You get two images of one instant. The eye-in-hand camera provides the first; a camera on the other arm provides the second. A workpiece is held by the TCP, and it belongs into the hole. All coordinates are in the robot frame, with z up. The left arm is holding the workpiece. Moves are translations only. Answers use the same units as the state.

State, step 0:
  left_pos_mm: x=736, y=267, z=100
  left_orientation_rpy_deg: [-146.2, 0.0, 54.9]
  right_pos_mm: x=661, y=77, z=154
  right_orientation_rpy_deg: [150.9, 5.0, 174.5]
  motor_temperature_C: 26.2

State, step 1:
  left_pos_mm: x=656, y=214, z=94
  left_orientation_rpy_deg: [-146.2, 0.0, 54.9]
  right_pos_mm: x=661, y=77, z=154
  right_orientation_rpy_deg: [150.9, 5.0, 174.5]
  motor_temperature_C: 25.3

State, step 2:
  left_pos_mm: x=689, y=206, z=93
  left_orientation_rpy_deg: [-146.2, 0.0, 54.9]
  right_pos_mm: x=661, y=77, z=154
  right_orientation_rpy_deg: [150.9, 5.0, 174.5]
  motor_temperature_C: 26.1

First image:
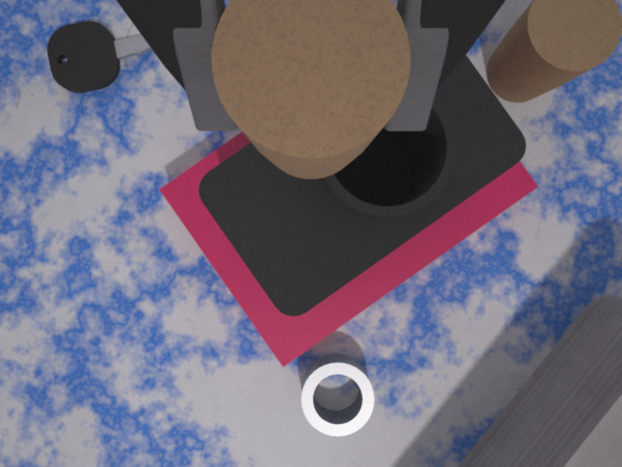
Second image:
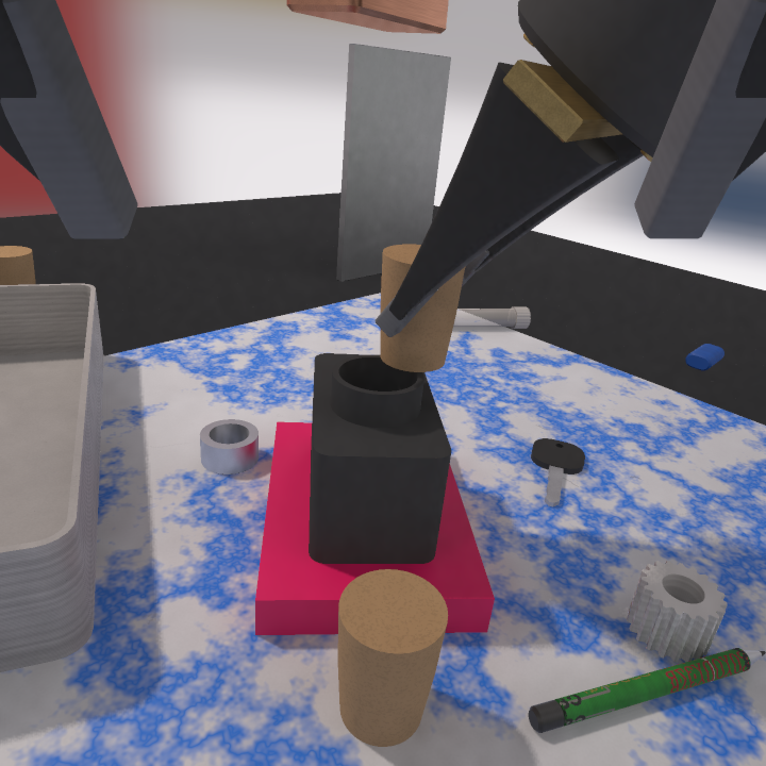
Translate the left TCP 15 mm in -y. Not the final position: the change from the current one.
x=0, y=-15, z=0
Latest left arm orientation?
[-146.2, 0.0, 54.9]
